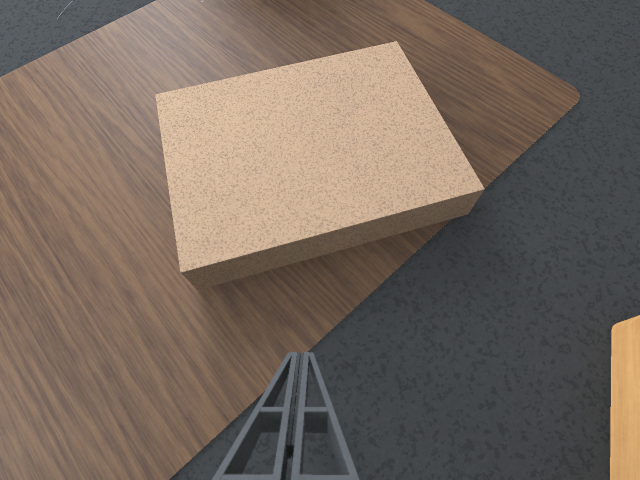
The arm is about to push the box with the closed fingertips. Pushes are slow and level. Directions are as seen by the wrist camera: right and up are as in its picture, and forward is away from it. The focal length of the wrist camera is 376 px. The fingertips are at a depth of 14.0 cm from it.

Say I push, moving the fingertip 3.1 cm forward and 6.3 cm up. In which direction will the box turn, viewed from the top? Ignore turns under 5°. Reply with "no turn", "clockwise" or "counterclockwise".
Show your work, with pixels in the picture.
The push goes from (300, 357) to (303, 198).
In the picture, it goes mostly up.
The center of mass is at (307, 152). Projected to the push's height, it's at (307, 147).
The push's line passes through the center of mass.
Pushing up, through the center of mass, slides it with almost no turn.
Answer: no turn
